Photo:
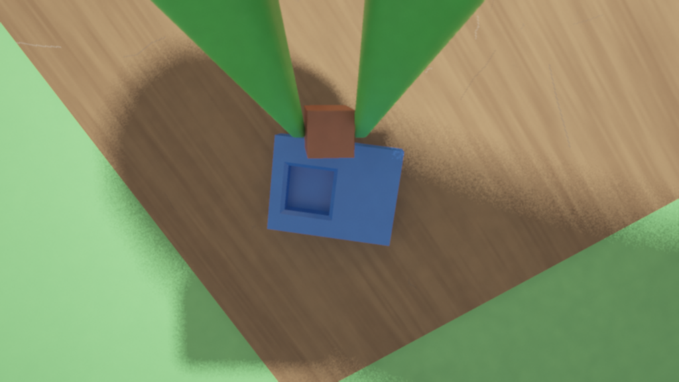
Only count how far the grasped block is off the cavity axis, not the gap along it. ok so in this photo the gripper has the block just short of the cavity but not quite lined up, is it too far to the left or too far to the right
too far to the right
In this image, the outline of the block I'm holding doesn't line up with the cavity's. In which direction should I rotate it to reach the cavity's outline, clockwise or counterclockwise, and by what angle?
Clockwise, 7°.
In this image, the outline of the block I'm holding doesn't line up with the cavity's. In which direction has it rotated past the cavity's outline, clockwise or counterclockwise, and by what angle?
Counterclockwise, 7°.
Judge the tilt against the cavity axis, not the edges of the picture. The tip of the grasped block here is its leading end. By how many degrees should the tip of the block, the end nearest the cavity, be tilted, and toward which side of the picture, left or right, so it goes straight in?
12° to the right
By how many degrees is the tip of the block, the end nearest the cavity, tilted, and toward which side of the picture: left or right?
12° to the left
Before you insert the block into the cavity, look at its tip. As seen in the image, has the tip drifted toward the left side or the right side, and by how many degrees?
The left side, 12 degrees
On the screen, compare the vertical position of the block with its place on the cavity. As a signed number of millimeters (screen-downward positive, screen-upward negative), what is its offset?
-35 mm
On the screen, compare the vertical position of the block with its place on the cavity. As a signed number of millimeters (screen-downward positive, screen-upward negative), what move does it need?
+35 mm
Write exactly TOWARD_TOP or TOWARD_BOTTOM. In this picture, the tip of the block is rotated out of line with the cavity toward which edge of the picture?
TOWARD_TOP
